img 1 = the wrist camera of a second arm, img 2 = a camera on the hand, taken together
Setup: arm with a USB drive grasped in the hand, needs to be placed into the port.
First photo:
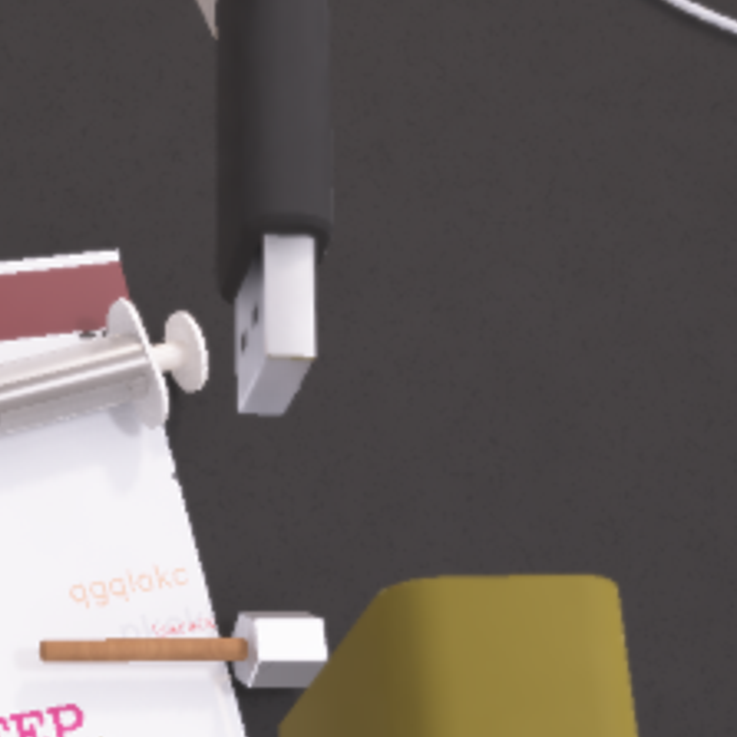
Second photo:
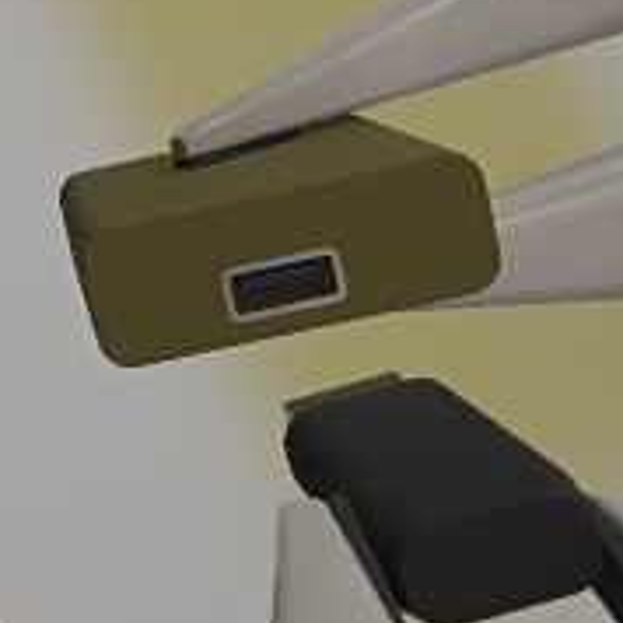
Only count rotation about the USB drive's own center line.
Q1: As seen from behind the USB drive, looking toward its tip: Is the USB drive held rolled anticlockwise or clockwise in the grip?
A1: Anticlockwise
